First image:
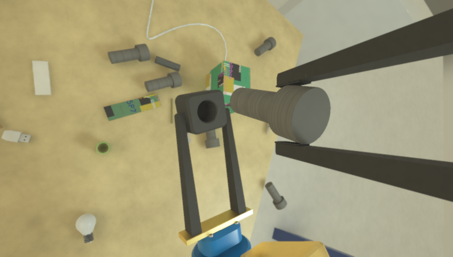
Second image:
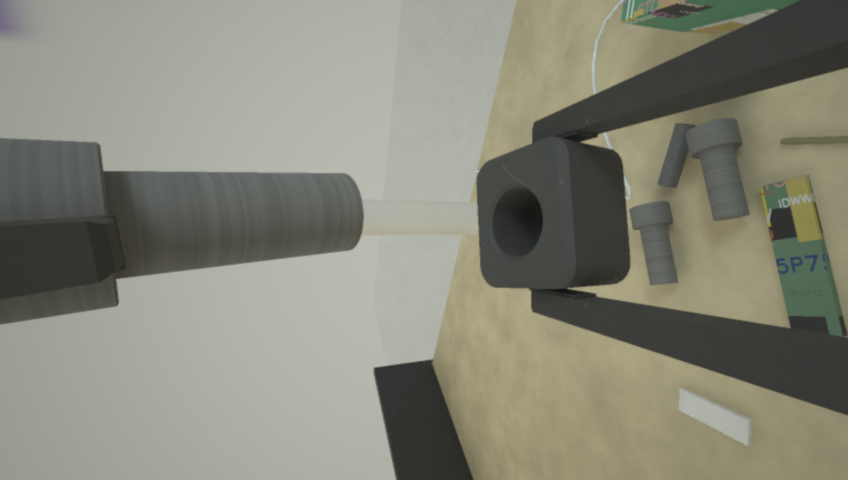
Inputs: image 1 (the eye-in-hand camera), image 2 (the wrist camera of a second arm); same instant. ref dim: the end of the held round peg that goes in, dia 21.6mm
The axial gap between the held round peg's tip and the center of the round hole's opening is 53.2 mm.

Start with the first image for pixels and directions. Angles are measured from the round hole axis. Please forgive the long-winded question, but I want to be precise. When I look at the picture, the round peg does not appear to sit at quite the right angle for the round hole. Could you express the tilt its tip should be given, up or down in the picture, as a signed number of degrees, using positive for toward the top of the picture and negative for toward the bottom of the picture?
-7°
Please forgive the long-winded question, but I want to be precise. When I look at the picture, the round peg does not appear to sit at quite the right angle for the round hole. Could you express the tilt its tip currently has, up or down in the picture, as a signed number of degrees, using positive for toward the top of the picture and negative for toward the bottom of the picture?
+7°
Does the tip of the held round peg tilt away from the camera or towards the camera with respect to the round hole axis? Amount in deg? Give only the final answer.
Away, 5 degrees
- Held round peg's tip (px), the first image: (241, 100)
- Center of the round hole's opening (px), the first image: (207, 111)
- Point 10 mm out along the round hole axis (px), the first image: (212, 111)
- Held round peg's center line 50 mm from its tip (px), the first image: (285, 110)
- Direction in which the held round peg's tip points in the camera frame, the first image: [-0.50, -0.23, 0.83]
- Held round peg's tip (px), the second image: (344, 212)
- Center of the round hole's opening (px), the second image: (513, 222)
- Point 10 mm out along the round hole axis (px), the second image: (489, 221)
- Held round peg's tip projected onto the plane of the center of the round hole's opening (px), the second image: (490, 219)
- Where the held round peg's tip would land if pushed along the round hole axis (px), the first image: (207, 100)
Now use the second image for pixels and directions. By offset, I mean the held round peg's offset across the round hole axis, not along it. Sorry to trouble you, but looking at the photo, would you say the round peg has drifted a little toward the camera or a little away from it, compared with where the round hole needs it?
away
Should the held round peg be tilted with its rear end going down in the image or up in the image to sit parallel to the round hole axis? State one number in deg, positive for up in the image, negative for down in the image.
6
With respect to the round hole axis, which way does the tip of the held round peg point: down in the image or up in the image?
Up
